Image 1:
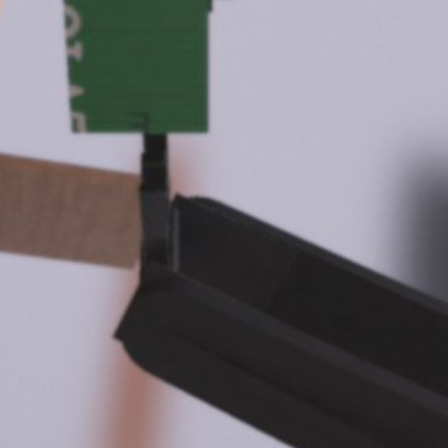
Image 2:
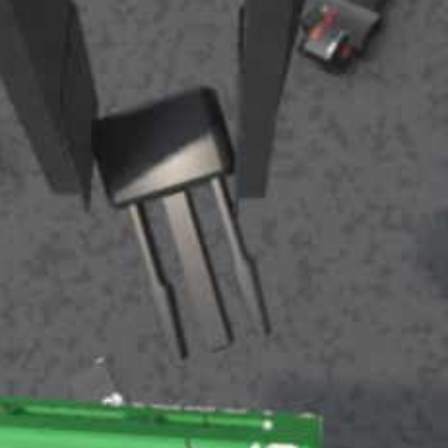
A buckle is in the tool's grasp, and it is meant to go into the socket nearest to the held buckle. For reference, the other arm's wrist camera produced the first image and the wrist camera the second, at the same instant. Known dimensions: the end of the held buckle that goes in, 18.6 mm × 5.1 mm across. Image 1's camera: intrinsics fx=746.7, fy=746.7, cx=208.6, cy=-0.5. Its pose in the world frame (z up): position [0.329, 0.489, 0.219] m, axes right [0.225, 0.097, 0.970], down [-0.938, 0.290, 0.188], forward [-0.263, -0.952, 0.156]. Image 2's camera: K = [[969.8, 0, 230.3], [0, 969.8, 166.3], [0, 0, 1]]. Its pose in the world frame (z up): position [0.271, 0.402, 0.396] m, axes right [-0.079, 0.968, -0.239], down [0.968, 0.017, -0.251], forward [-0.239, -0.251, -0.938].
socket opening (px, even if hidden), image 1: (144, 92)
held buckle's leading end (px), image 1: (153, 157)
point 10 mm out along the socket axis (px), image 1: (145, 140)
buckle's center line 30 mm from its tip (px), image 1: (159, 254)
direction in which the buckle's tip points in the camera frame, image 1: [0.00, -0.82, -0.58]
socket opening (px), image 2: (214, 422)
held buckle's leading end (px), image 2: (222, 347)
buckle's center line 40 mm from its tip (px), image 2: (154, 120)
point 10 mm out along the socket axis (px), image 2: (215, 362)
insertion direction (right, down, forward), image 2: [-0.02, 1.00, -0.02]
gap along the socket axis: 12.8 mm
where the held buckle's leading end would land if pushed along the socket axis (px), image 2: (220, 425)
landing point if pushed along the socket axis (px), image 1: (152, 95)
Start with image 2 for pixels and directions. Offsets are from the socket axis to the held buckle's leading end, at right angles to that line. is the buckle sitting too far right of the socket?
yes
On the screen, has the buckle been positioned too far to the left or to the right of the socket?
It has been positioned too far to the right.
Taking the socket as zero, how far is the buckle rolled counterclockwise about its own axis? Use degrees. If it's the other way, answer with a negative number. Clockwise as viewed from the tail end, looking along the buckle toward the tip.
-2
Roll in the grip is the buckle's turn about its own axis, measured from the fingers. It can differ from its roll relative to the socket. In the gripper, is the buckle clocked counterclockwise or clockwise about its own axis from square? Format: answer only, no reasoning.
clockwise
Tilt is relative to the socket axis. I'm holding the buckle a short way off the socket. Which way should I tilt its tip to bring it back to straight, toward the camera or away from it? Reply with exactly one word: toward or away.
away
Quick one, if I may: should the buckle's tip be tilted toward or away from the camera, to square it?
Away
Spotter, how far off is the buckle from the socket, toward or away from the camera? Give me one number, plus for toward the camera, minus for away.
+1.8 mm
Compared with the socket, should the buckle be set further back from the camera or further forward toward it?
Further back
